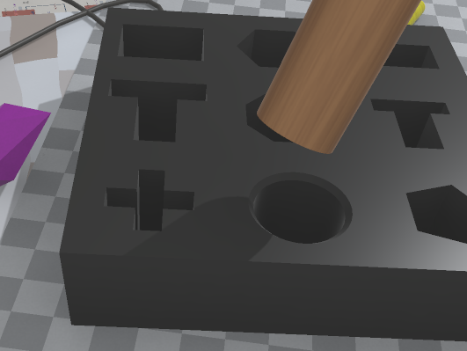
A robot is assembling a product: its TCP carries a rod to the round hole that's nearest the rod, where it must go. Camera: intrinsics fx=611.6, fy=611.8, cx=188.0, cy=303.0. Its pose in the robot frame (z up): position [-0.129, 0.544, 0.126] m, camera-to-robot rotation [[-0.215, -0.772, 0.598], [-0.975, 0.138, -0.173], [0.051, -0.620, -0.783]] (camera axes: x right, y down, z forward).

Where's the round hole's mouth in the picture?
(300, 206)

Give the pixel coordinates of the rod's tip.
(295, 131)

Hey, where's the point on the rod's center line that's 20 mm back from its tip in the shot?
(332, 61)

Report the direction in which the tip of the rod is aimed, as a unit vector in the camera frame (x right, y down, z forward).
[-0.40, 0.76, 0.51]

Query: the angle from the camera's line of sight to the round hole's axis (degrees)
49

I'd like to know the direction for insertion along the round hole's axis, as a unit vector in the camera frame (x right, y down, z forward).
[-0.05, 0.62, 0.78]

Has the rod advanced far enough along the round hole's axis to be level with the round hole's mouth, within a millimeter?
no

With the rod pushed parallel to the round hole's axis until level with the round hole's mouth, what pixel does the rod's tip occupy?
(281, 192)

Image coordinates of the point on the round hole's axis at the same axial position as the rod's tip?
(316, 144)

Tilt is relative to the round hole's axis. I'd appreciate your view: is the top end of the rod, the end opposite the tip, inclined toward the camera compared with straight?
No

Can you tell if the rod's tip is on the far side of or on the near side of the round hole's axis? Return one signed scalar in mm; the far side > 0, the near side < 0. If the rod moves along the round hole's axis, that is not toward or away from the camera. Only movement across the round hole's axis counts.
4

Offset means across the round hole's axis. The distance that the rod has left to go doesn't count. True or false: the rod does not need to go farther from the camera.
True

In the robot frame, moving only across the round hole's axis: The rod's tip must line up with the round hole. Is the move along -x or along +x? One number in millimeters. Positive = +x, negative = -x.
-7

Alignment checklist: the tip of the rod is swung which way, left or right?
left

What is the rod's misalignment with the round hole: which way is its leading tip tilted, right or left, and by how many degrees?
Left, 16 degrees

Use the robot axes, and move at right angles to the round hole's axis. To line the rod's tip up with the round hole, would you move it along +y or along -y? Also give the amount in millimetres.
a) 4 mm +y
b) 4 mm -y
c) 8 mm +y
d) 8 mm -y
b

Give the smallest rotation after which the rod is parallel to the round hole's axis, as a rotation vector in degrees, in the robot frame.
[-24, -12, 0]

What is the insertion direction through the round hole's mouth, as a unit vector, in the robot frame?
[0.00, 0.00, -1.00]
